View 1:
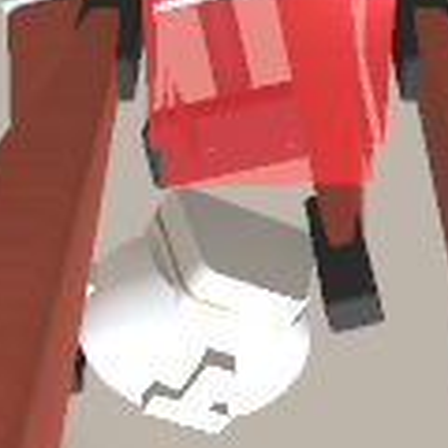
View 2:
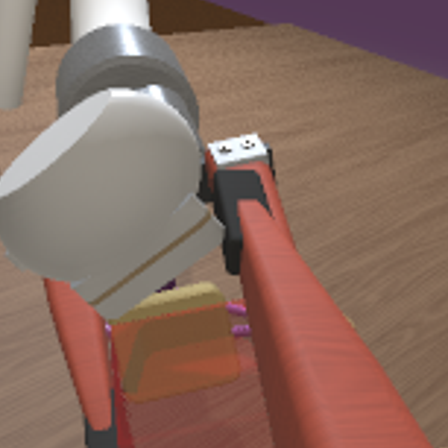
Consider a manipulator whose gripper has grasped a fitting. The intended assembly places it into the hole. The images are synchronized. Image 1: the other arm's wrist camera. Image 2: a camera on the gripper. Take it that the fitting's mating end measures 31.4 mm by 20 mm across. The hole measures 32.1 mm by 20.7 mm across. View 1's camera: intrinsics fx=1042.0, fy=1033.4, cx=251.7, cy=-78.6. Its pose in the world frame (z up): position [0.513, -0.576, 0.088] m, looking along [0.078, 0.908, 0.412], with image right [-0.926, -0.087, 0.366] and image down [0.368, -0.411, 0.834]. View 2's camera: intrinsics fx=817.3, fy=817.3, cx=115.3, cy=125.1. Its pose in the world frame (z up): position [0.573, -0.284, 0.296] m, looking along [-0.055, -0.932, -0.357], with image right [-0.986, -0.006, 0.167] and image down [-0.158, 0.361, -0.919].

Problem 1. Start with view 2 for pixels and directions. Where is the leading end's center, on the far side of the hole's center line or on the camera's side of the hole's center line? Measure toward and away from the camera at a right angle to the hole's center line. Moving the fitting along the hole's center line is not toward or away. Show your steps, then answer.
Leading end at [165, 255], hole at [195, 344]
Gap along the axis ≈ 16.1 mm
Pushed straight in, it lands at [178, 317]
Its miss has a component of 30.4 px away from the camera
Scale that way ≈ 3.13 px/mm
Offset = 30.4 / 3.13 = 9.7 mm
Answer: far side
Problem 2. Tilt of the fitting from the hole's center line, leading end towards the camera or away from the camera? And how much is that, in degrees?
towards, 2 degrees
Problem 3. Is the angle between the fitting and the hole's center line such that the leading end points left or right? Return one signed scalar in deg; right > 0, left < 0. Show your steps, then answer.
Leading end at [165, 255]
30 mm back along its center line: [65, 158]
If it were straight, that would be at [137, 127]
The difference has a component of 77.4 px left
At about 5.16 px/mm, that's 77.4 / 5.16 = 15.0 mm
Its back end leans asin(15.0 / 30) = 30° that way, so its leading end points right
Answer: +30
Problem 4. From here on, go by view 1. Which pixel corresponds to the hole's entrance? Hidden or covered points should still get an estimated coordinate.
[263, 140]
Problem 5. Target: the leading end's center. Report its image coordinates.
[252, 246]
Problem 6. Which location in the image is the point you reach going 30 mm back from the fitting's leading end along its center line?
[172, 353]
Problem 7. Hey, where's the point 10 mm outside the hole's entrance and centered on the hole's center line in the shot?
[263, 182]
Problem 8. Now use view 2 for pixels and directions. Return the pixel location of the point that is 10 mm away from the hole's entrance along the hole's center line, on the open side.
[187, 305]
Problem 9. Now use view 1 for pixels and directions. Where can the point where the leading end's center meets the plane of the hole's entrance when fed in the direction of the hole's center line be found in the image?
[252, 178]
